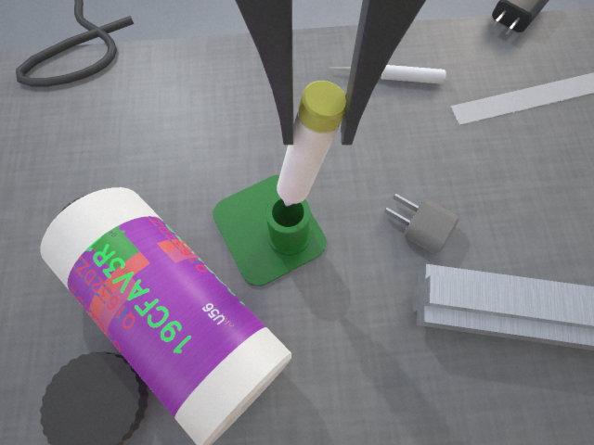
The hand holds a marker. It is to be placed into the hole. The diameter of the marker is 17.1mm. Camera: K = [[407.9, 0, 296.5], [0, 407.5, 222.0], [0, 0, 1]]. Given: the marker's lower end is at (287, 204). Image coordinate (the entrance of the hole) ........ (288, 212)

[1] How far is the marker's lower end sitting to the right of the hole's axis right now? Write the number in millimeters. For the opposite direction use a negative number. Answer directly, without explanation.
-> -0.4

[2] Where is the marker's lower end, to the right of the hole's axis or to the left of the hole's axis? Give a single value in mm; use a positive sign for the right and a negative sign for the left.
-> -0.4

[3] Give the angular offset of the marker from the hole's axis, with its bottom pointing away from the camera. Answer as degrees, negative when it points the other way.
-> 1

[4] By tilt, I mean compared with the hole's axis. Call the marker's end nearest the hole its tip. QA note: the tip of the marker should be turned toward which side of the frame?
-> Right

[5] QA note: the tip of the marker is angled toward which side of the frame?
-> Left

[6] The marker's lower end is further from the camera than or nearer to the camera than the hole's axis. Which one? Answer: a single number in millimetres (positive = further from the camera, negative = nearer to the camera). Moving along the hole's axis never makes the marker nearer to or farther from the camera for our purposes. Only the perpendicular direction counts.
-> 0.5

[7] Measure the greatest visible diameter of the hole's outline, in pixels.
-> 32

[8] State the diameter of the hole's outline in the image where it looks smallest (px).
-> 30

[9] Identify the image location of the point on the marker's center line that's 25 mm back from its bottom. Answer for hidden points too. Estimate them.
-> (293, 186)

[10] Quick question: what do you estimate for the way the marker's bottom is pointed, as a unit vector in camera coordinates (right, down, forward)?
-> [-0.16, 0.35, 0.92]

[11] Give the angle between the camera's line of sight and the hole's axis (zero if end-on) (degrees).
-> 22

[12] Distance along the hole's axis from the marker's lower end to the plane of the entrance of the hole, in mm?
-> 9.7 mm

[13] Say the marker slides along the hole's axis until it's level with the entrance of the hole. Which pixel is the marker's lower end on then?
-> (287, 211)
